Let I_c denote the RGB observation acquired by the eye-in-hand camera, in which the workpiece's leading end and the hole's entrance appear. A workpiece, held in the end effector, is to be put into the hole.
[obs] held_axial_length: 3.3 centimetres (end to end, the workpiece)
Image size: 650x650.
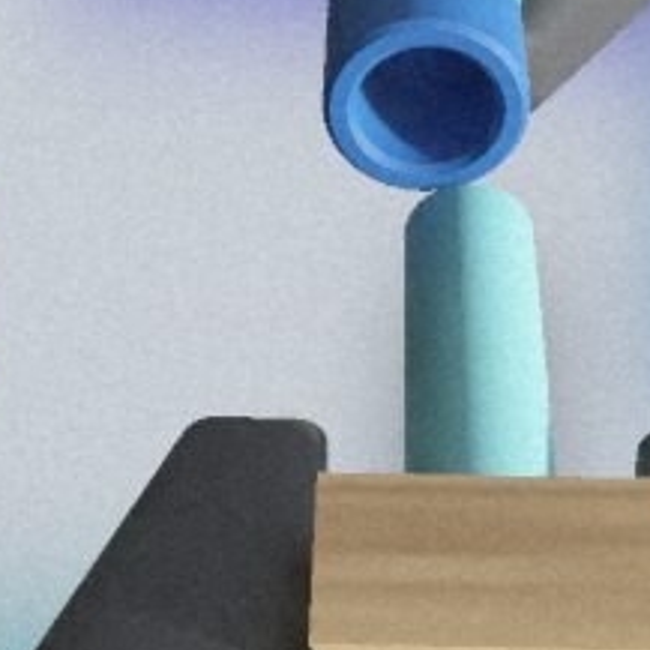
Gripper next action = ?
Move the workpiece 1.9 mm to the left and 7.8 mm nearer to the camera. Then slide it straight in.
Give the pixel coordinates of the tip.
(468, 235)
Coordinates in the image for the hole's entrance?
(426, 111)
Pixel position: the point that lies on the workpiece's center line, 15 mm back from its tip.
(478, 444)
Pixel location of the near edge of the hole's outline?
(423, 51)
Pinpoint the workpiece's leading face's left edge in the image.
(404, 237)
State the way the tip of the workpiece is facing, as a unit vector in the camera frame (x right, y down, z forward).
[0.03, -0.46, 0.89]
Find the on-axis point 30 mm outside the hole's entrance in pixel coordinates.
(437, 575)
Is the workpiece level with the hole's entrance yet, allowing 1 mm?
Yes
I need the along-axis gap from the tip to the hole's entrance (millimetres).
0.2
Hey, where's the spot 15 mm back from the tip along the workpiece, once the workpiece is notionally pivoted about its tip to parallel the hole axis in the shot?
(479, 443)
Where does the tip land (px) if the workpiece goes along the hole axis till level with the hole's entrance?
(468, 233)
